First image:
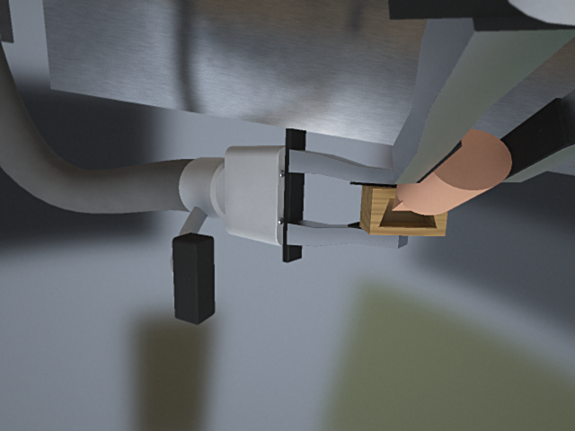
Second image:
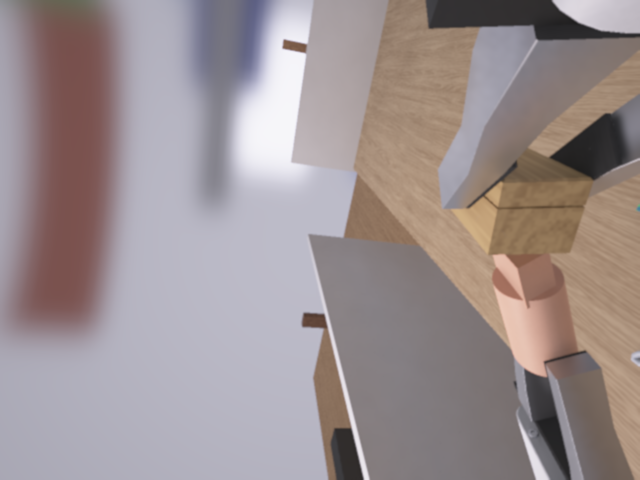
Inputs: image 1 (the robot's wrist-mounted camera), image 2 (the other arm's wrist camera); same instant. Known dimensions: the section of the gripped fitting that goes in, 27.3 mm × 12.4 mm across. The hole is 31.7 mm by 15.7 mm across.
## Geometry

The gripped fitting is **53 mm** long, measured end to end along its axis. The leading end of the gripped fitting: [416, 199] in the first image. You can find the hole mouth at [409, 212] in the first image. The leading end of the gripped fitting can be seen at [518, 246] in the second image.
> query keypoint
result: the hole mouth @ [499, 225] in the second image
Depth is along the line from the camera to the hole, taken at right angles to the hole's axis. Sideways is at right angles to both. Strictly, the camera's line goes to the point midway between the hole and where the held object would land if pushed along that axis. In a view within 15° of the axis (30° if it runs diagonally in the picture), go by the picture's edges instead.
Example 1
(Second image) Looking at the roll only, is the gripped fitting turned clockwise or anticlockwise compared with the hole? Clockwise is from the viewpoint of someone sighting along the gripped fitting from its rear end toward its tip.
anticlockwise
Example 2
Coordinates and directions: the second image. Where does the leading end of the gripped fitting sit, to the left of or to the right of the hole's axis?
right
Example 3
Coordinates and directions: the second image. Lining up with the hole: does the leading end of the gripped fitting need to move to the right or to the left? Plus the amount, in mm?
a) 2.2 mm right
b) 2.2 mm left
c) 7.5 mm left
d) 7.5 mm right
c
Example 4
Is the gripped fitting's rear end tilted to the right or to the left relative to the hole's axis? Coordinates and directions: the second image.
right
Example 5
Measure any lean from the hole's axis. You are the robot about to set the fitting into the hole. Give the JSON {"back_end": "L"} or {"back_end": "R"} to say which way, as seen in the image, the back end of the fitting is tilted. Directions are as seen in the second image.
{"back_end": "R"}
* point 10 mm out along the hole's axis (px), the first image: [417, 215]
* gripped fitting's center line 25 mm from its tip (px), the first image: [437, 183]
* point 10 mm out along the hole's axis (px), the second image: [494, 249]
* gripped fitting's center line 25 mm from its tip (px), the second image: [531, 298]
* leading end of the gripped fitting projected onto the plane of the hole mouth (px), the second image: [523, 225]
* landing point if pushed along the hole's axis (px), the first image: [410, 197]
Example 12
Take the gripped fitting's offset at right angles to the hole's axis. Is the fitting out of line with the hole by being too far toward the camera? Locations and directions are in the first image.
Yes
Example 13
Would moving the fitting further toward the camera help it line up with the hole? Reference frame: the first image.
No
